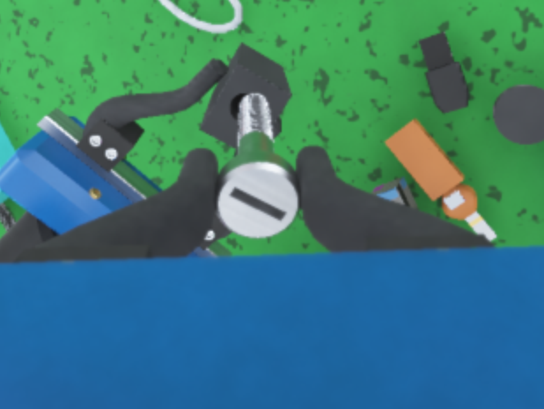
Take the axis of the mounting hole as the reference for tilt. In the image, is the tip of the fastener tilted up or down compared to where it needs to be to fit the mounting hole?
up

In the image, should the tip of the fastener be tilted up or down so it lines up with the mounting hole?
down

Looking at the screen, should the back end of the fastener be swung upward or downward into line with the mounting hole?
upward

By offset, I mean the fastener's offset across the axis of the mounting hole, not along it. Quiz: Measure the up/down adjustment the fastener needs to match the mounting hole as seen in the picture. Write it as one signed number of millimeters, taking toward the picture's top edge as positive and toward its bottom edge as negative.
-2.4 mm

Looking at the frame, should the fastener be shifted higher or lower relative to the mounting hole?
Lower

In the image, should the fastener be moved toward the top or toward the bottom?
Bottom

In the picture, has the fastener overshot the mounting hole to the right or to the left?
It has overshot to the right.

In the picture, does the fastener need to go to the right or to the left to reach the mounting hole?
It needs to go to the left.
